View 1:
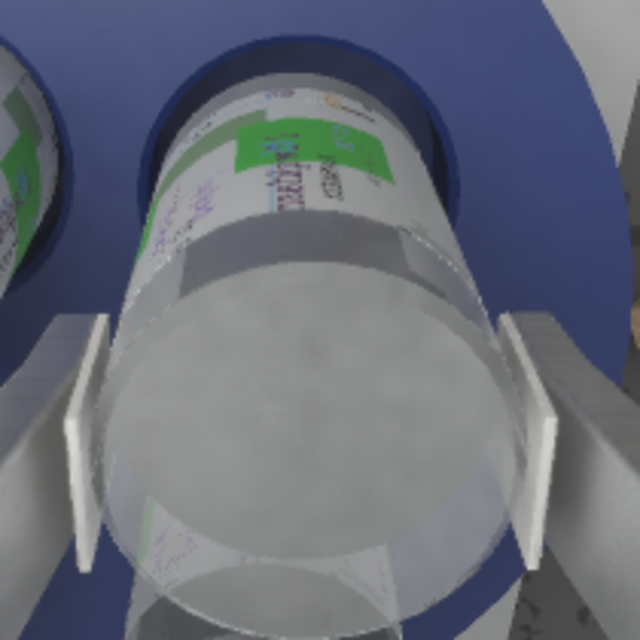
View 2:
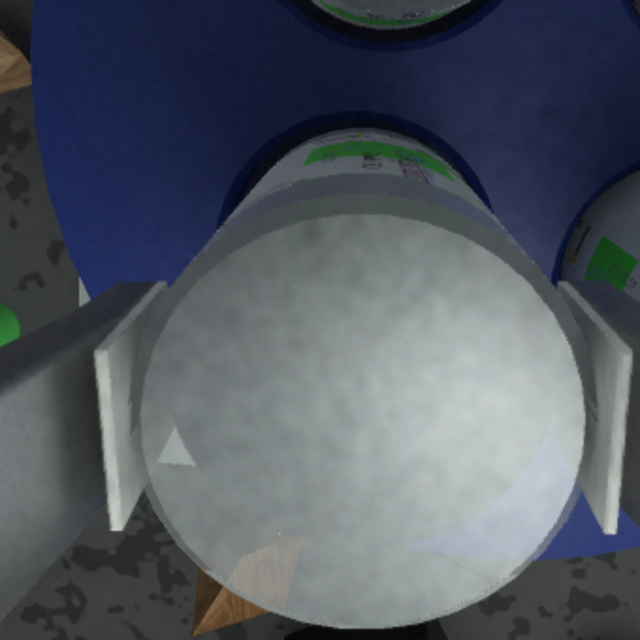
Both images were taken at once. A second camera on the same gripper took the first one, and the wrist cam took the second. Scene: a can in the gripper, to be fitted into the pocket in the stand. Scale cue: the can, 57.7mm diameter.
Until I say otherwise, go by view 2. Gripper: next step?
It's lined up and straight, so push it straight in.
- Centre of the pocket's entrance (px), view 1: (298, 200)
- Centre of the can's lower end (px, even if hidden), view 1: (292, 207)
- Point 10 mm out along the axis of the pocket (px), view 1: (299, 215)
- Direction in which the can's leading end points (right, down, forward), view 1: [-0.01, -0.46, 0.89]
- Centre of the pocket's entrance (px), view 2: (356, 256)
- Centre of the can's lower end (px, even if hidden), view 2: (361, 249)
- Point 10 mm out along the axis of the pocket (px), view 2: (355, 265)
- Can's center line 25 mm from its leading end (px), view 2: (361, 273)
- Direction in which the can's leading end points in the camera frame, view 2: [0.02, -0.28, 0.96]
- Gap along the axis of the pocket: 0 mm
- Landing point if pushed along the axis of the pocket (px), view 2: (361, 249)
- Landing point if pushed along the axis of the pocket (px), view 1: (292, 207)
